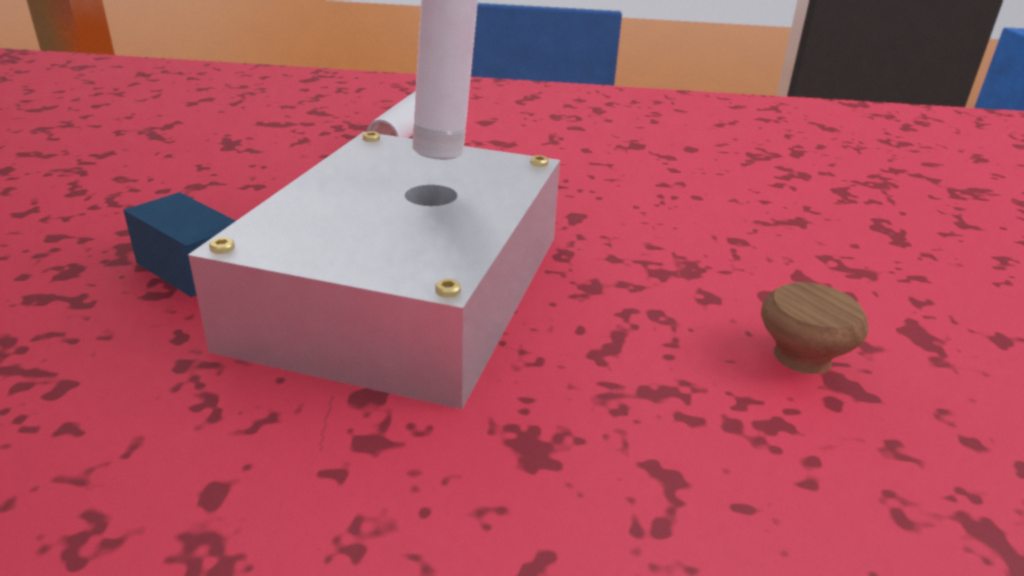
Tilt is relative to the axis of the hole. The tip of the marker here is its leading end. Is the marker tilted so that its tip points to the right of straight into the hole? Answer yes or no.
no
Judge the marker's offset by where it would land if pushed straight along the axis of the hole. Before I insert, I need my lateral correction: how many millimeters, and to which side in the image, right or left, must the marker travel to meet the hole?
2.0 mm, left
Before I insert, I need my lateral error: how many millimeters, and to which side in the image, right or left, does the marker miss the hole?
2.0 mm, right
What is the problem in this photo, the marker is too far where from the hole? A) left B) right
B
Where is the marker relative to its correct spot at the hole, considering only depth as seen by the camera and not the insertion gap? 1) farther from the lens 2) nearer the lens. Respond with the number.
1
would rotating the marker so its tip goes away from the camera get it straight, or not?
yes
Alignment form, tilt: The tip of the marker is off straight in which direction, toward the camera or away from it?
The tip is off straight by 3° toward the camera.
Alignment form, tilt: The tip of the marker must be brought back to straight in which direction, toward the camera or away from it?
The tip must be brought back 3° away from the camera.
